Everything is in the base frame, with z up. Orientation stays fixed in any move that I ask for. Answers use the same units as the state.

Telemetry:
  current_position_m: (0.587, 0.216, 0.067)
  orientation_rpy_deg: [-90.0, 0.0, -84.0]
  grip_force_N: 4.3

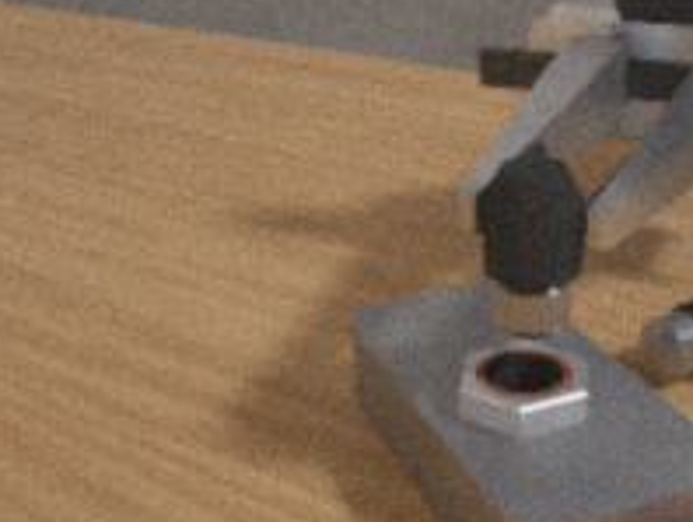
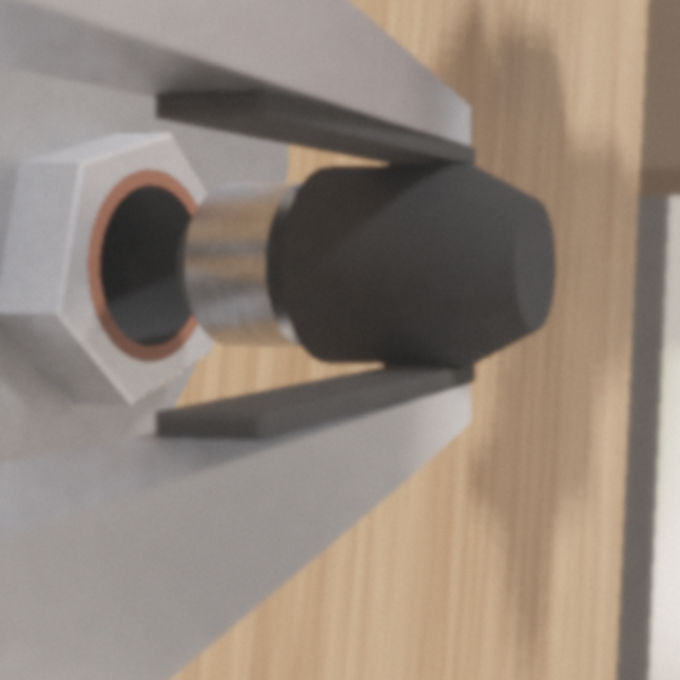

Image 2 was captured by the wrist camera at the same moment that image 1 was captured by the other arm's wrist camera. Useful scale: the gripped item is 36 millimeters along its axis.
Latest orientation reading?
[-90.0, 0.0, -84.0]
